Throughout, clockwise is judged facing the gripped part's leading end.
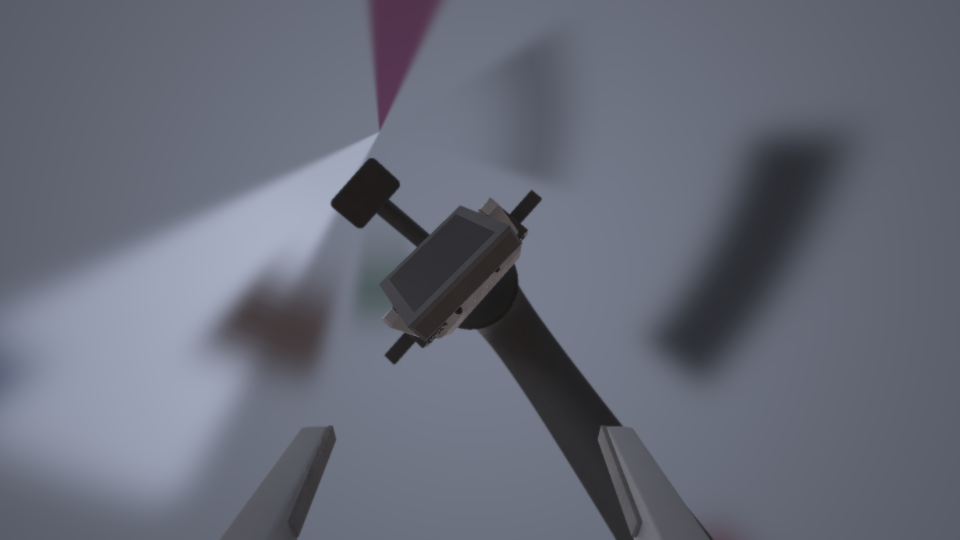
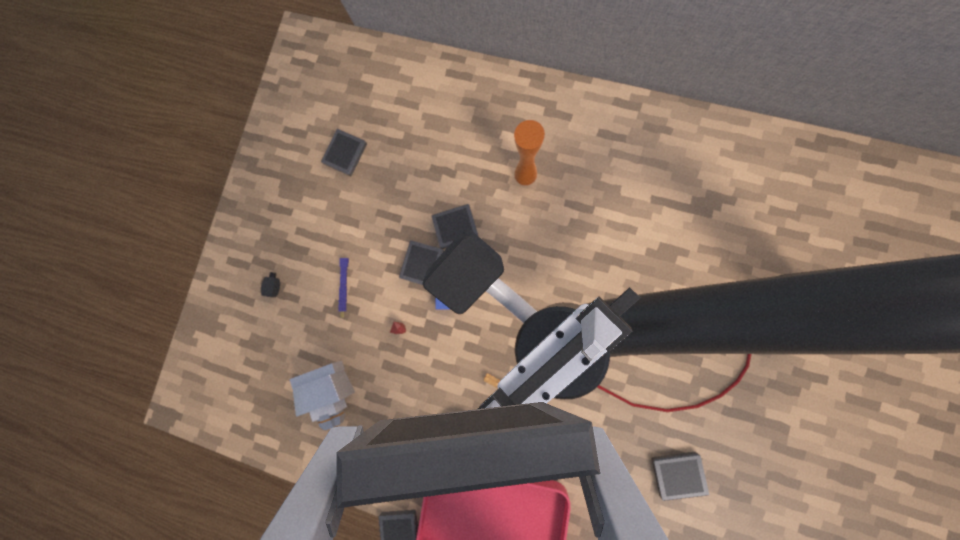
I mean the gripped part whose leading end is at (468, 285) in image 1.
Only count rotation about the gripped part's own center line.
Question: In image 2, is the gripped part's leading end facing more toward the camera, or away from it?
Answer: Away
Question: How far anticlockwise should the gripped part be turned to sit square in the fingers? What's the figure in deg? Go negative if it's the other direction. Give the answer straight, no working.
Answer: 6
